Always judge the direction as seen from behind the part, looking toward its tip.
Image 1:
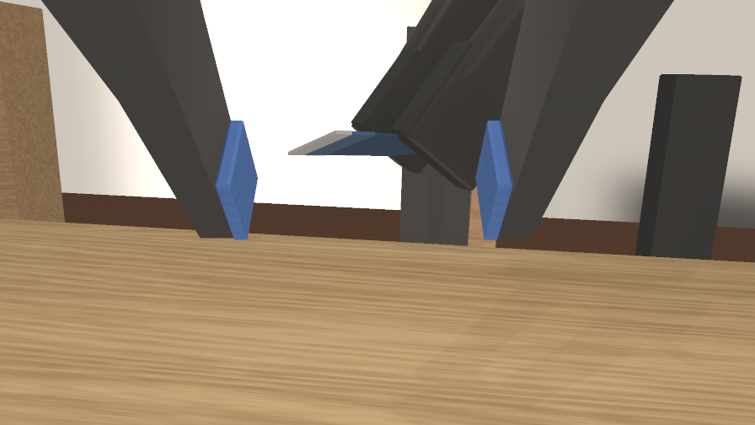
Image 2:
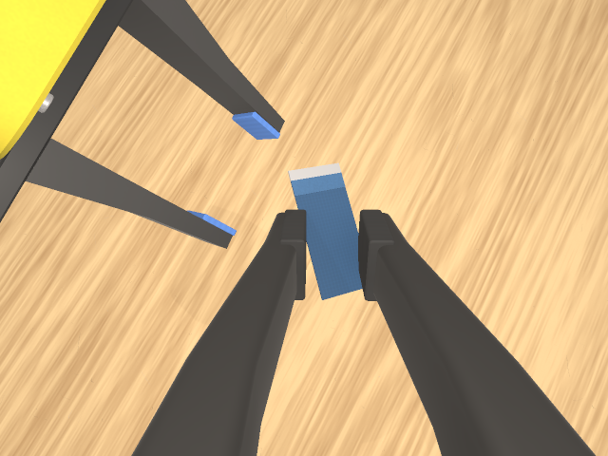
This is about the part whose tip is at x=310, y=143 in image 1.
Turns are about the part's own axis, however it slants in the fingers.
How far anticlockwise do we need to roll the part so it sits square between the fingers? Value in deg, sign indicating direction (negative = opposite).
19
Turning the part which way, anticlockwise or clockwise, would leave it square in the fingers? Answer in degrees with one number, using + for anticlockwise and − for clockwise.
19
